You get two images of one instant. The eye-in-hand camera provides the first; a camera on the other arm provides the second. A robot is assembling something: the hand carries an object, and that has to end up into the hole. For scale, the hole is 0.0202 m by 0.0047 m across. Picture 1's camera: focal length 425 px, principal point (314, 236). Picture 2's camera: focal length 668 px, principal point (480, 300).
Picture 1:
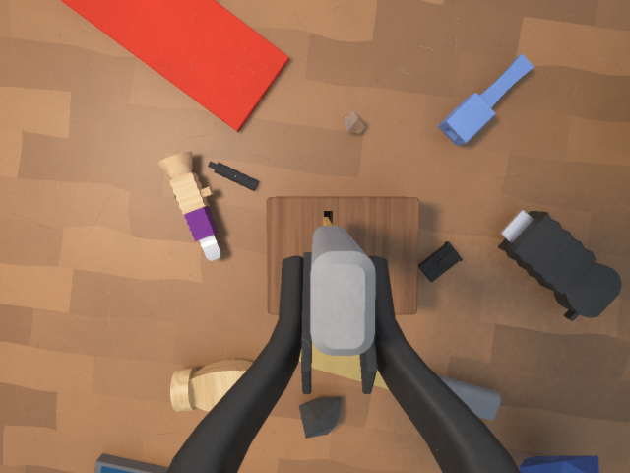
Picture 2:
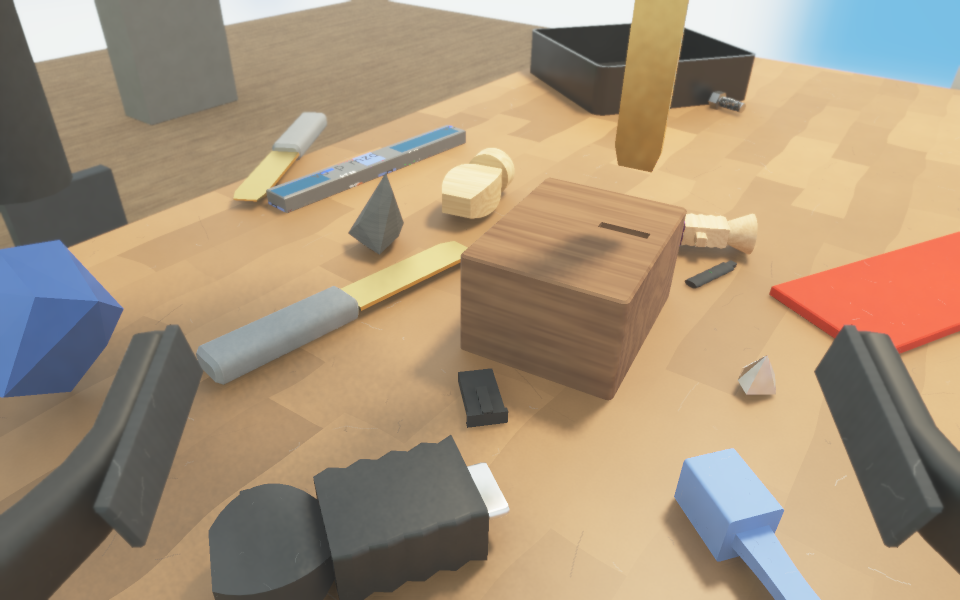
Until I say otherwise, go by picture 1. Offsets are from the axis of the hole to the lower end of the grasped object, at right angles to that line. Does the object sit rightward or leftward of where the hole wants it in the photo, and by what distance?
Leftward, 2 mm
